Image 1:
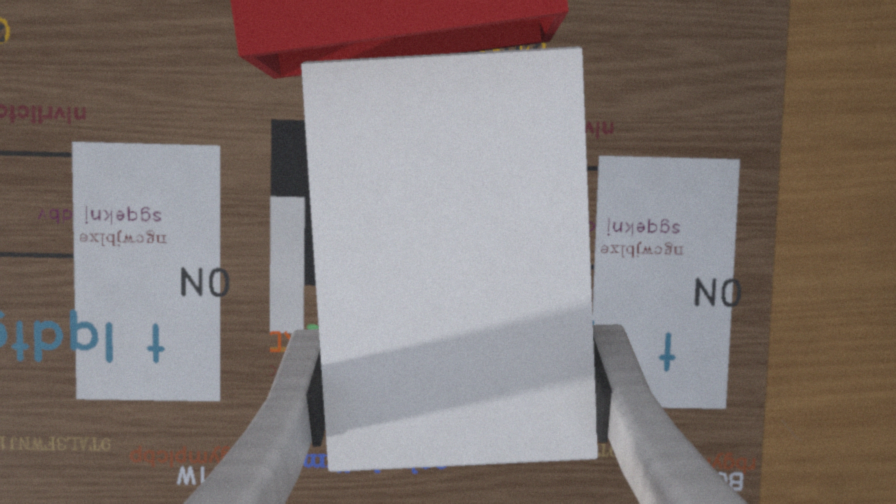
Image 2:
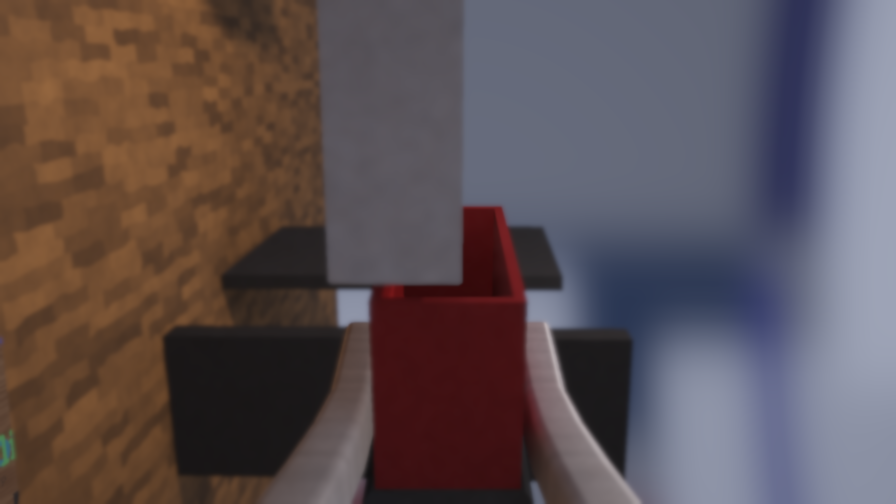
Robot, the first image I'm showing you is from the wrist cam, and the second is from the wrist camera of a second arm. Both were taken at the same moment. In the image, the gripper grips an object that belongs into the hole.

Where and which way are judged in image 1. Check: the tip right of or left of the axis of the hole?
Right

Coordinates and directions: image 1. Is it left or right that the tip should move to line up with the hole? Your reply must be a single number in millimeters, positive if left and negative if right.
+4.3

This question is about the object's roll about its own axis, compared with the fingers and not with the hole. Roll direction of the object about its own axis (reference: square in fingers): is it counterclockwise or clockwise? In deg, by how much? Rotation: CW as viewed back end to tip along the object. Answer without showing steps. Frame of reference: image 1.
0.0°

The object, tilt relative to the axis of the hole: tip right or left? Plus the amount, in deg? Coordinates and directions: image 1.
Right, 4.4°

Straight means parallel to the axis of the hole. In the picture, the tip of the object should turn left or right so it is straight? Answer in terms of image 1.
left

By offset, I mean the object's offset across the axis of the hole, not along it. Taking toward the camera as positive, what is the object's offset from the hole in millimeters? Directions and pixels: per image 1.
-5.4 mm

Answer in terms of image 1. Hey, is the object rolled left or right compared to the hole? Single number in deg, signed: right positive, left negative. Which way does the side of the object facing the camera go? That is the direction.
0.0
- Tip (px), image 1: (442, 63)
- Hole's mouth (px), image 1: (407, 48)
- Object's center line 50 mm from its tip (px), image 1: (460, 419)
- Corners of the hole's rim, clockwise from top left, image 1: (253, 56), (555, 15), (541, 41), (281, 76)
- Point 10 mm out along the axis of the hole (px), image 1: (417, 125)
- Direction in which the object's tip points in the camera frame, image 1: [-0.05, -1.00, -0.07]
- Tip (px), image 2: (405, 243)
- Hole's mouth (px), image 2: (448, 244)
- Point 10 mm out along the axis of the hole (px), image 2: (448, 171)
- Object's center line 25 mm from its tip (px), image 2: (402, 39)
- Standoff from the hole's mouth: 1.5 mm
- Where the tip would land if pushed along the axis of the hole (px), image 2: (405, 255)
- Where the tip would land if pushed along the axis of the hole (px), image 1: (440, 52)
